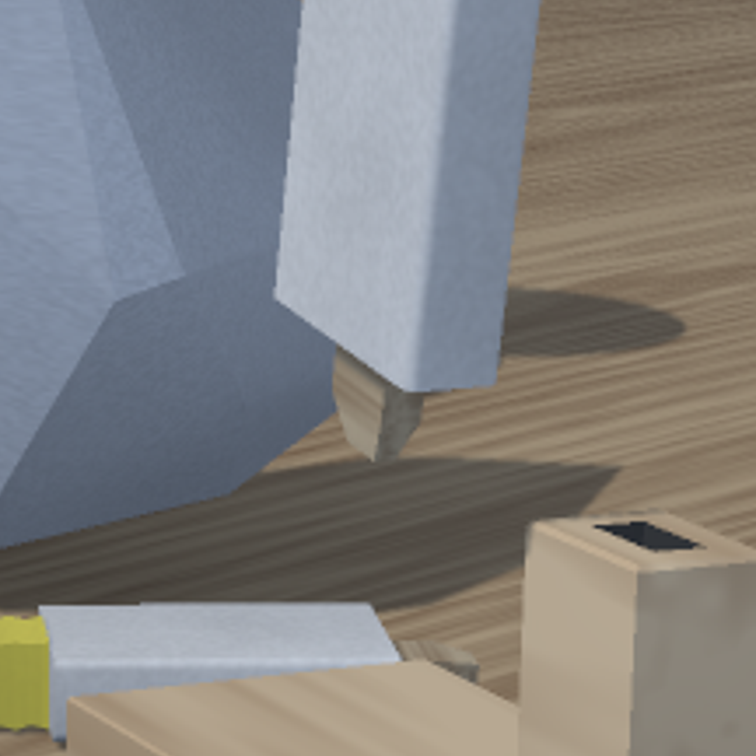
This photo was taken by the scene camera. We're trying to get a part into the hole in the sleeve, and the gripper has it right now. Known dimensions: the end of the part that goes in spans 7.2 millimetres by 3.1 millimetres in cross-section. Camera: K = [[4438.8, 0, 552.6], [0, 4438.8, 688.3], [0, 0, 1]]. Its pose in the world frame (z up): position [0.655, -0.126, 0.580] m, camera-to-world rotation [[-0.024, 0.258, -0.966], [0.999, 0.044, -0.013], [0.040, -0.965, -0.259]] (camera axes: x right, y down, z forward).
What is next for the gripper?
Tilt the part's rear end 4° to the left and 8° further from the camera, pivoting on its bottom. Move the part 19 mm to the right and 8 mm nearer to the camera. Then slide it straight in.
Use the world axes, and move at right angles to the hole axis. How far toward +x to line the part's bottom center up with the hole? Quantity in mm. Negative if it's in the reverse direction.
8
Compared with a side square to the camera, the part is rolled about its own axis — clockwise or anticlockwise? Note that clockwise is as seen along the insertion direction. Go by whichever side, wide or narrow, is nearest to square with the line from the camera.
Anticlockwise
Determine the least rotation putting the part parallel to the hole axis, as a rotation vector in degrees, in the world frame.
[5, -8, 0]
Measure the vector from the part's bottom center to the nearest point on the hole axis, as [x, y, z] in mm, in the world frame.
[7.5, 19.2, 0.0]
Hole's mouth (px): [648, 536]
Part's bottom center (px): [371, 450]
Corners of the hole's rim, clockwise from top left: [591, 525], [643, 521], [707, 547], [654, 552]
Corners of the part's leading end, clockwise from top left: [347, 441], [369, 439], [395, 459], [373, 461]
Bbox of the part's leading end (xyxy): [347, 439, 395, 461]
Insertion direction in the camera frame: [-0.04, 0.97, 0.26]
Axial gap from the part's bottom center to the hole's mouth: 3 mm
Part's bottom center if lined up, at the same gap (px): [651, 486]
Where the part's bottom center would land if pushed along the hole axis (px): [369, 499]
